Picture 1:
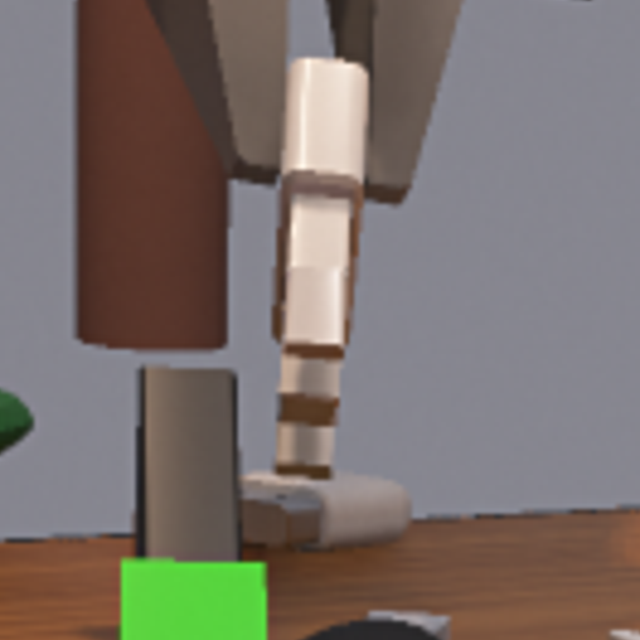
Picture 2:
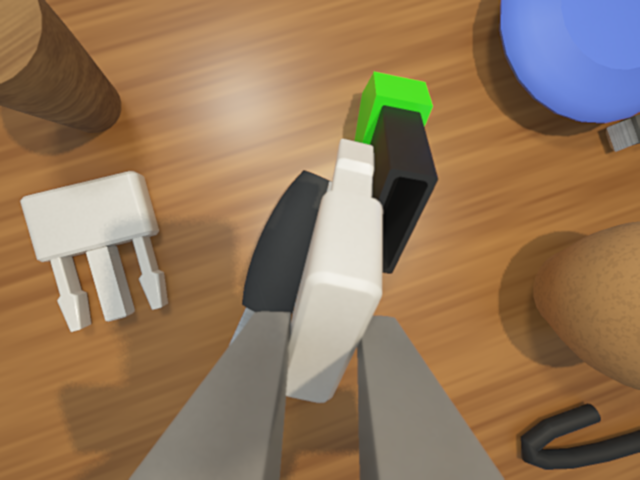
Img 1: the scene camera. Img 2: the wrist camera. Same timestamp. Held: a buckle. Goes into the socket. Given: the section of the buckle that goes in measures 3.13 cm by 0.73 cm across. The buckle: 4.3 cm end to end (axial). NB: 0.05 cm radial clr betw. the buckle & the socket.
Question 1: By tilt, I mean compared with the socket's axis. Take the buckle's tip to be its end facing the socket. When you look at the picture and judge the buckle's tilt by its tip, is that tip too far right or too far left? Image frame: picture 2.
The tip is too far right.

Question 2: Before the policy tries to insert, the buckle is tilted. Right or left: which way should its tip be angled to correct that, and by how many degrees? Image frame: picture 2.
Left, 4 degrees

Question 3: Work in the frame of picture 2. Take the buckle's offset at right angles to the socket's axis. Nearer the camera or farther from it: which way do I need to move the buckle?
Farther from it.

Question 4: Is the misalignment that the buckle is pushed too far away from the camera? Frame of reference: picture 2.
No

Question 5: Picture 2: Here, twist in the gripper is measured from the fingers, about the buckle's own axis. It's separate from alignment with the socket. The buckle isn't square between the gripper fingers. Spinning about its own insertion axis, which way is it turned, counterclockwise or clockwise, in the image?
clockwise

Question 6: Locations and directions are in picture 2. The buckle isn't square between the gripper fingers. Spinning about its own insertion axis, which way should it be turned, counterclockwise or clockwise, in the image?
counterclockwise

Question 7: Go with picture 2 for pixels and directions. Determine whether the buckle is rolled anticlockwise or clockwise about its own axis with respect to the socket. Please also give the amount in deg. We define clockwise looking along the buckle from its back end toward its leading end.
clockwise, 1 deg

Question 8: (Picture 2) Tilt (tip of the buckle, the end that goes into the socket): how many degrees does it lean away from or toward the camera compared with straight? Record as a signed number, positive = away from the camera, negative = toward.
3°
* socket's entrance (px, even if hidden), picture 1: (183, 458)
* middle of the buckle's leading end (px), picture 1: (308, 412)
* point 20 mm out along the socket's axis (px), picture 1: (180, 335)
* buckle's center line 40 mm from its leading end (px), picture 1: (321, 166)
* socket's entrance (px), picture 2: (391, 228)
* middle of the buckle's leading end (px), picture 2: (342, 194)
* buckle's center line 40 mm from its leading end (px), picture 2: (323, 336)
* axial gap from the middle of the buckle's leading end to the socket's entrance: 1 mm
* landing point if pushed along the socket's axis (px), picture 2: (342, 191)
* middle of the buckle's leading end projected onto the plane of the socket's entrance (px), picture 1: (308, 418)
